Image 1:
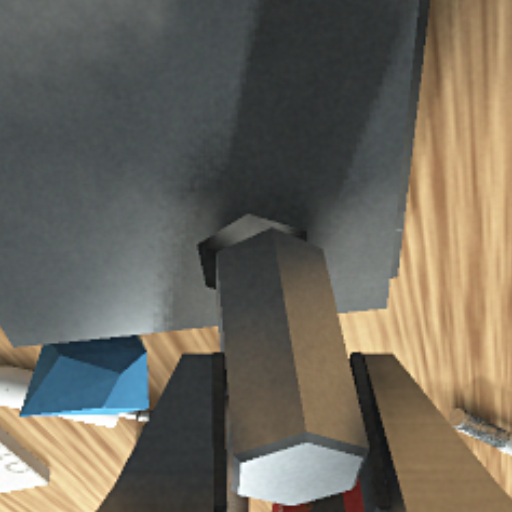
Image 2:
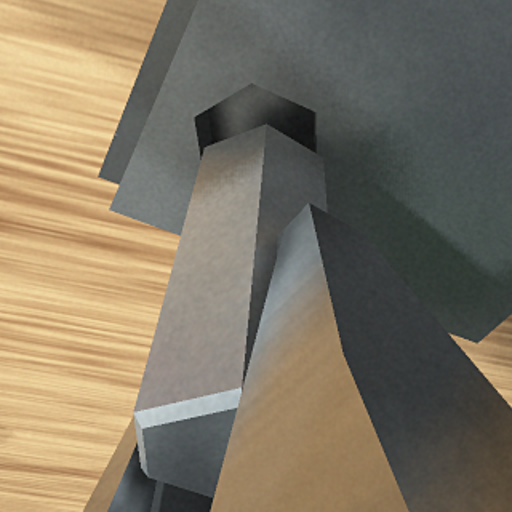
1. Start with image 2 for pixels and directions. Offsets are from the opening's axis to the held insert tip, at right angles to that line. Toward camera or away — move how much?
3 mm toward the camera.
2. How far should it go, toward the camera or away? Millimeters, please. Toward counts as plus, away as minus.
+3 mm
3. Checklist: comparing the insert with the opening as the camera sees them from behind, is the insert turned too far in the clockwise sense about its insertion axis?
Yes
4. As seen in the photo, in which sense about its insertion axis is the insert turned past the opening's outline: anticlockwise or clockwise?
clockwise
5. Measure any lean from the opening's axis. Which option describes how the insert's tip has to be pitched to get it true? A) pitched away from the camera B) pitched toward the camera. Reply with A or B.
A
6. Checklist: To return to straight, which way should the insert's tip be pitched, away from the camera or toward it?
The tip should be pitched 2° away from the camera.
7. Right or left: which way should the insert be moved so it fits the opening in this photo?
left
